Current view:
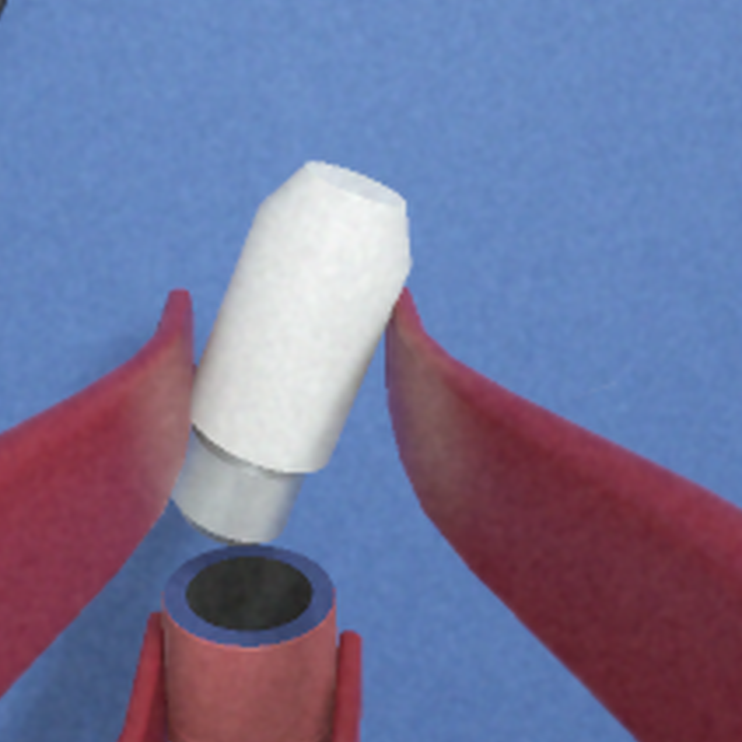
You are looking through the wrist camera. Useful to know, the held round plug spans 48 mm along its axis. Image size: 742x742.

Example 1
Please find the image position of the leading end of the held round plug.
(220, 518)
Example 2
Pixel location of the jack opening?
(249, 592)
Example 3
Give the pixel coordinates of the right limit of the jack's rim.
(312, 590)
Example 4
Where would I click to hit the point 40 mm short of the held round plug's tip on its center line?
(330, 245)
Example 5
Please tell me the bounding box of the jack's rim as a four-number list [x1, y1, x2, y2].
[185, 556, 312, 631]
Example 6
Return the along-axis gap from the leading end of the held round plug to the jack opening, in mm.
10.7 mm
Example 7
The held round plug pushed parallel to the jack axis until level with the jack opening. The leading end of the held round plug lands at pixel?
(223, 591)
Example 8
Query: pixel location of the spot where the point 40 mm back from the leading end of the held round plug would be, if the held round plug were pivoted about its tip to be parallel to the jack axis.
(210, 225)
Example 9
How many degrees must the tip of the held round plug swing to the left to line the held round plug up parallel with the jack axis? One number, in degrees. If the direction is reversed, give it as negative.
-22
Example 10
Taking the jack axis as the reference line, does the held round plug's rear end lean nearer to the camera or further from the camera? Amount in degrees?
Nearer, 1°
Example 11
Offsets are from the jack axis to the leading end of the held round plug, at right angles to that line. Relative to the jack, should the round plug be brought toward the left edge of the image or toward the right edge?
It should be brought toward the right edge.
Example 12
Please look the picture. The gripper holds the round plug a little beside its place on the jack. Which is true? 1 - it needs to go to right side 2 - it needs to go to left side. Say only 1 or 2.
1
